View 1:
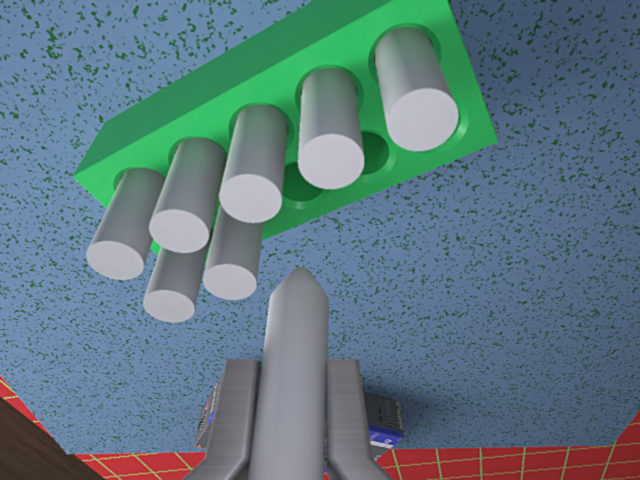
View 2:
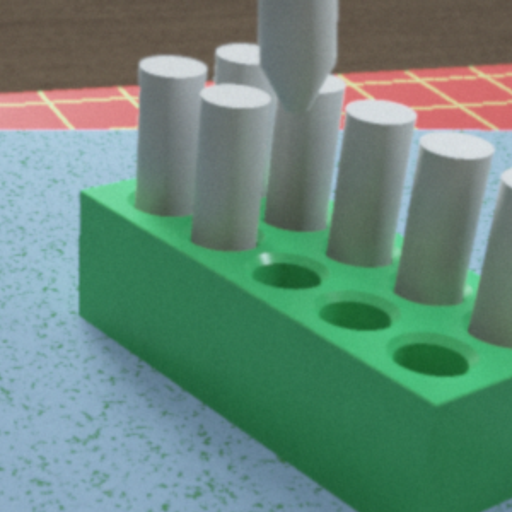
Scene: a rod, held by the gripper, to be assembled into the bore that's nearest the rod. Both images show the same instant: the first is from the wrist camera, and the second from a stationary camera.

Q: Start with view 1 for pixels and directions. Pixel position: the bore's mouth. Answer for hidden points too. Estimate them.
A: (300,185)

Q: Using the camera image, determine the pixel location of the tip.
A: (301,272)

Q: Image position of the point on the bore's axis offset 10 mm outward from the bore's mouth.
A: (299,204)

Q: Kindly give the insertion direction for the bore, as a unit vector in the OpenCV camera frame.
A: [0.00, -0.68, 0.73]

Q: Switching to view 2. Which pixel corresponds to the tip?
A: (297,109)

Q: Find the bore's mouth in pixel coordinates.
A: (287,270)

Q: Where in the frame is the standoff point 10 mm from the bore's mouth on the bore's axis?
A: (292,230)

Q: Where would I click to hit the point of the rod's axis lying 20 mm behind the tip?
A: (297,10)

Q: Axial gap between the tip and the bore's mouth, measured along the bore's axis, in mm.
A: 38 mm

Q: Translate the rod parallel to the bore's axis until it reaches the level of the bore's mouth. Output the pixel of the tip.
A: (278,273)

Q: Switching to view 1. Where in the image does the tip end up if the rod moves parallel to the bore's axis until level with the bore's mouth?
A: (304,191)

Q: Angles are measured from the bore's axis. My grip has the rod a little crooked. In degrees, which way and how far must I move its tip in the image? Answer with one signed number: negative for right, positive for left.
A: 2°

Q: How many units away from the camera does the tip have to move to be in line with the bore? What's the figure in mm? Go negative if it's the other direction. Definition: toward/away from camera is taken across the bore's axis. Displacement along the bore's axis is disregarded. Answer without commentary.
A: -2

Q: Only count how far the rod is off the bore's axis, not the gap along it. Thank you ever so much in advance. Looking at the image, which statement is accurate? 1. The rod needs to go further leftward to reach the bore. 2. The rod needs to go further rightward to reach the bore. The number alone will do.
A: 1

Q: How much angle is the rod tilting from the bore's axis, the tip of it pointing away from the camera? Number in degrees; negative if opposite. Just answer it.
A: -6

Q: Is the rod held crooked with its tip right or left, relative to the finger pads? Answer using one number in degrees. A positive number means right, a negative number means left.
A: +2

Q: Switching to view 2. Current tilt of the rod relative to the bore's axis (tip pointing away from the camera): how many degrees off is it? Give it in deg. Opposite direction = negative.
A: -1
